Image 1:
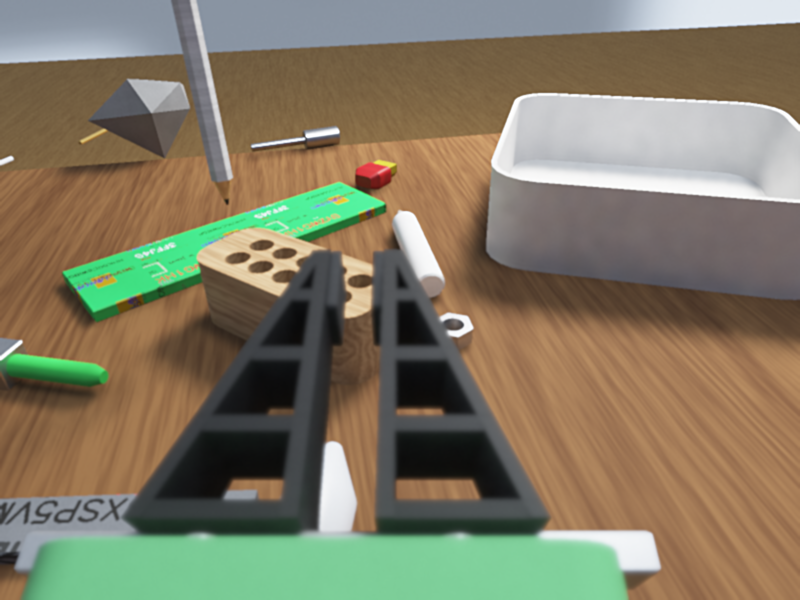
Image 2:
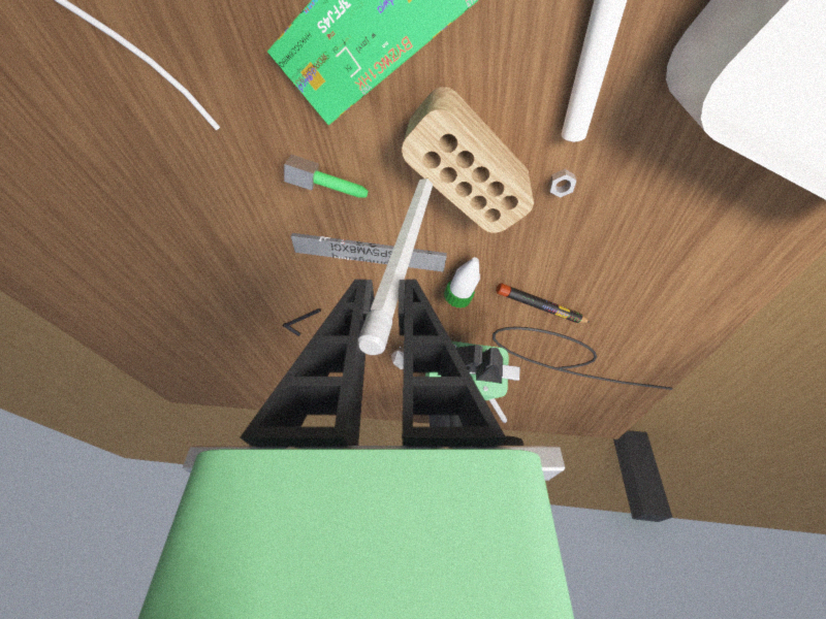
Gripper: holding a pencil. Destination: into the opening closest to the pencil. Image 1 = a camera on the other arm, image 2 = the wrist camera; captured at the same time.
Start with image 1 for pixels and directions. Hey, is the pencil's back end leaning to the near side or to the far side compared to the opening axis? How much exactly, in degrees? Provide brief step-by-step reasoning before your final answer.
Leading end at [227, 204]
50 mm back along its center line: [201, 83]
If it were straight, that would be at [204, 86]
The difference has a component of 4.5 px to the far side
At about 0.57 px/mm, that's 4.5 / 0.57 = 7.9 mm
Its back end leans asin(7.9 / 50) = 9° that way, so its leading end points to the near side
=> 9 deg to the far side
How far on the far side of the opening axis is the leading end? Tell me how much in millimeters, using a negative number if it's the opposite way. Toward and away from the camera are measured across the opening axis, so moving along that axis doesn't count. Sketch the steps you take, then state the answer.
Image 1: leading end at [227, 204], opening at [237, 258]
Image 2: leading end at [427, 178], opening at [431, 160]
Let g be the gap along the axis, d the offset away from image 1's camera, and s the offset to the right in image 1
s ≈ 0.1 mm
In image 1 it looks 23.6 mm out along the axis: 0.89 g + 0.46 d = 23.6
In image 2 it looks 9.9 mm out along the axis: 0.48 g - 0.83 d - 0.29 s = 9.9
Solving: g = 25.2 mm, d = 2.6 mm
=> 2.6
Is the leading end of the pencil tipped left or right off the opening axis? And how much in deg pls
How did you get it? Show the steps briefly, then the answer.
Leading end at [227, 204]
50 mm back along its center line: [201, 83]
If it were straight, that would be at [204, 86]
The difference has a component of 2.3 px left
At about 2.62 px/mm, that's 2.3 / 2.62 = 0.9 mm
Its back end leans asin(0.9 / 50) = 1° that way, so its leading end points right
=> 1 deg right
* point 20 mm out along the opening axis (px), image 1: [229, 218]
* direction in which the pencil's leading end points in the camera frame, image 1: [0.08, 0.90, 0.42]
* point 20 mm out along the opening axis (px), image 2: [429, 177]
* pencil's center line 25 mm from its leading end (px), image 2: [421, 196]
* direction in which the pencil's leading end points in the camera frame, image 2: [0.17, -0.67, 0.72]
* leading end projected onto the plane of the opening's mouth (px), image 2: [431, 156]
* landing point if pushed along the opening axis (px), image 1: [237, 255]
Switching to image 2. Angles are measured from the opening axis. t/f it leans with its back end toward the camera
true
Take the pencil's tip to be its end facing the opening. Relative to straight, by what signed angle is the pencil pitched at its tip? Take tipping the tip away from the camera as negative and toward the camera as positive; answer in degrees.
-8°
